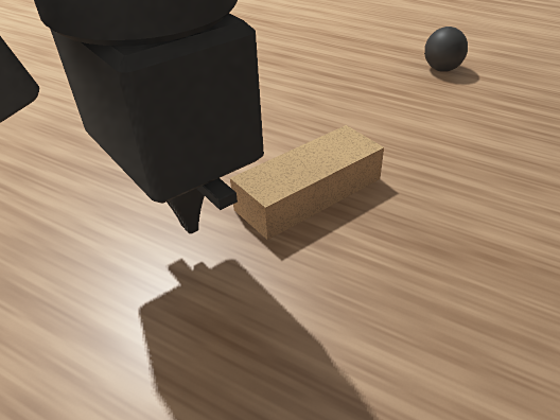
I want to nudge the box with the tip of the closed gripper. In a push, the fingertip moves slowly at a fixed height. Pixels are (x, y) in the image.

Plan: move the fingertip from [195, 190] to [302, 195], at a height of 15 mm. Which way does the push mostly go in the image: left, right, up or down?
right

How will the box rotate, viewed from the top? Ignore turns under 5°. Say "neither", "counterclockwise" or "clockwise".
counterclockwise
